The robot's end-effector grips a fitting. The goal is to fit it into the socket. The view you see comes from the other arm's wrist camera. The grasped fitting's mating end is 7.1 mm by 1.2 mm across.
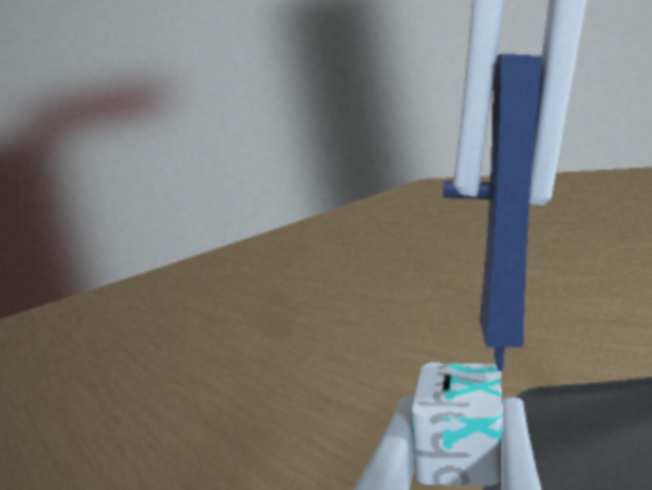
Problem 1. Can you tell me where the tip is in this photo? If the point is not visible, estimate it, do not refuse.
x=498, y=363

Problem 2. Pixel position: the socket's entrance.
x=446, y=382

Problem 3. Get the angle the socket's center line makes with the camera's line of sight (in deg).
61°

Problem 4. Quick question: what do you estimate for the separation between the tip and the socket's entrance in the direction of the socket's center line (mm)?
2.1 mm

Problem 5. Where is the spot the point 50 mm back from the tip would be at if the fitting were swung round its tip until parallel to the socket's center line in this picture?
x=500, y=114

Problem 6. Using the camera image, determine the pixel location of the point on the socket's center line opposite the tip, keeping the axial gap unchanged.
x=446, y=373

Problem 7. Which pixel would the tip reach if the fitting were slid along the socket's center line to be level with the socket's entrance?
x=498, y=372

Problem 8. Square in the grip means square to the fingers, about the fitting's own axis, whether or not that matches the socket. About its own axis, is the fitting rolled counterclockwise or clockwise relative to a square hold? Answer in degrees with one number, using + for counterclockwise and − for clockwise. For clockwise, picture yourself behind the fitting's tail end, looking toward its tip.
6

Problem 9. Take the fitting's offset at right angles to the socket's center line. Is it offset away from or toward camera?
Away

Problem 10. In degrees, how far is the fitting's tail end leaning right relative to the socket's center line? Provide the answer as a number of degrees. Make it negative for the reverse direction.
3

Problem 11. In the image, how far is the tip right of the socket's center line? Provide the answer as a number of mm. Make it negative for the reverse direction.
10.2

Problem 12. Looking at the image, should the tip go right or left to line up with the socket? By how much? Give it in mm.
Left, 10.2 mm
